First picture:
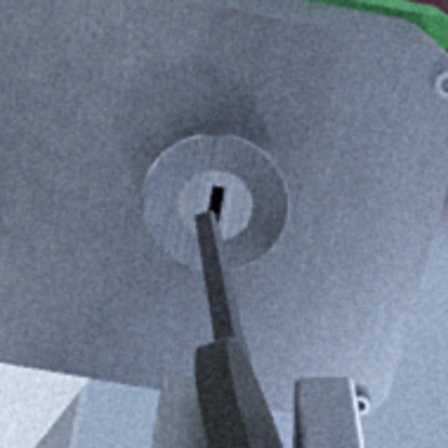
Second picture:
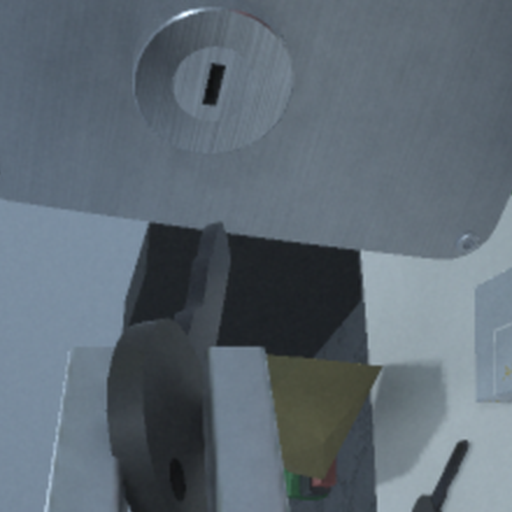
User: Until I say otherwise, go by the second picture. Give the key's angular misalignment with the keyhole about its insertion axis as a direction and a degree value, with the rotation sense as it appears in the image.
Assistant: anticlockwise 30 deg
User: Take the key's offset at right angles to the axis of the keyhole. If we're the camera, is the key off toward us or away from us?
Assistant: away from us
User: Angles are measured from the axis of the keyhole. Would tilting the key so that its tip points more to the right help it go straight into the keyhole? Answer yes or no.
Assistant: no
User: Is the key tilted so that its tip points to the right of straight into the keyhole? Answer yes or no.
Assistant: yes
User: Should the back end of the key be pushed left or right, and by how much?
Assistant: Right, 9°
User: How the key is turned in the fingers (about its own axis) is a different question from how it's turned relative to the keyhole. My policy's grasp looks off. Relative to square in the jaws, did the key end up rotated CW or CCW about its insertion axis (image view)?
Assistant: CCW
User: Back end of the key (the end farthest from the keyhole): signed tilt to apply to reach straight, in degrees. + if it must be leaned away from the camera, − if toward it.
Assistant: 9°
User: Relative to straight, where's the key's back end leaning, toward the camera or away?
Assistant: It's leaning toward the camera.
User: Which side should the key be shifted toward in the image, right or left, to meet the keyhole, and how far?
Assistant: Right, 3 mm
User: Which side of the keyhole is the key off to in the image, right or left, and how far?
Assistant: Left, 3 mm
